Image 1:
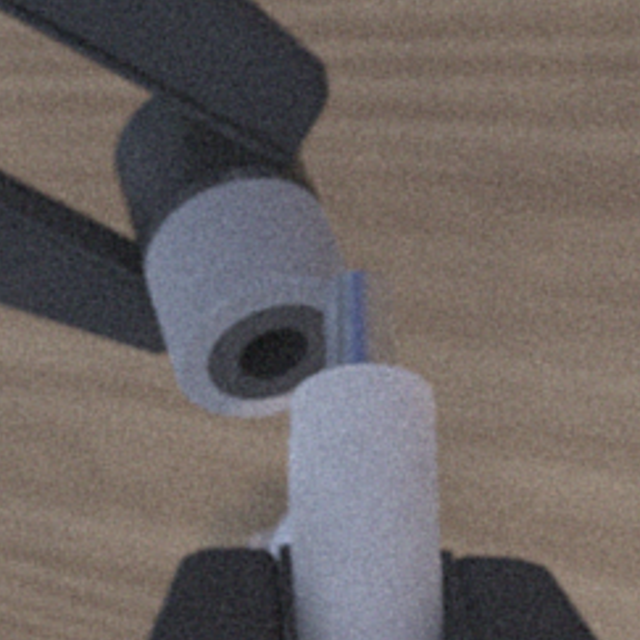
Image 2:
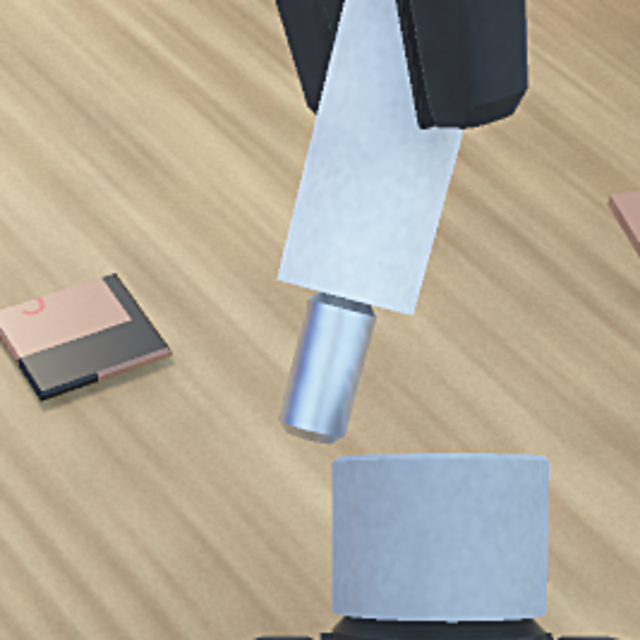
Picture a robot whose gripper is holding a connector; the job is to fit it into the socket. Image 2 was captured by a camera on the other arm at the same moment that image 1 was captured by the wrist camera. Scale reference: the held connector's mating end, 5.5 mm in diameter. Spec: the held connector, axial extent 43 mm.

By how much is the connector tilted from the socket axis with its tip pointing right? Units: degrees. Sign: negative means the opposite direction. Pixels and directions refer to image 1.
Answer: 17
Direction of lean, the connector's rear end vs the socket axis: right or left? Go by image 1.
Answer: Left
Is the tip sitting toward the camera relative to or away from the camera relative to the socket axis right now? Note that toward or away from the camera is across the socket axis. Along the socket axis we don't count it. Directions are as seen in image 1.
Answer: Toward
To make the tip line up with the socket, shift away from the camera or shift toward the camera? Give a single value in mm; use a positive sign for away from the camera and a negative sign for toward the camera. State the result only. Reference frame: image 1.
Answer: 5.9
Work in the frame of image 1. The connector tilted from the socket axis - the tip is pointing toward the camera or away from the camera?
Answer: Toward
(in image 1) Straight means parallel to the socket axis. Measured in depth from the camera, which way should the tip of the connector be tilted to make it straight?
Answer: Away from the camera
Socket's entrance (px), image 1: (273, 353)
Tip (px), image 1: (359, 283)
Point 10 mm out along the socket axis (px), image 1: (305, 445)
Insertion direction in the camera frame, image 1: [-0.22, -0.83, 0.52]
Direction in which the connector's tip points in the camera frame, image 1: [0.04, -0.92, 0.40]
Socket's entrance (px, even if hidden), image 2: (440, 456)
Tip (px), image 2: (308, 437)
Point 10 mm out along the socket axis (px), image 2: (442, 324)
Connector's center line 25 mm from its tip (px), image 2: (394, 105)
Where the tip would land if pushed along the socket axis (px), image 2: (308, 457)
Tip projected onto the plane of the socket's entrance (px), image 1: (353, 269)
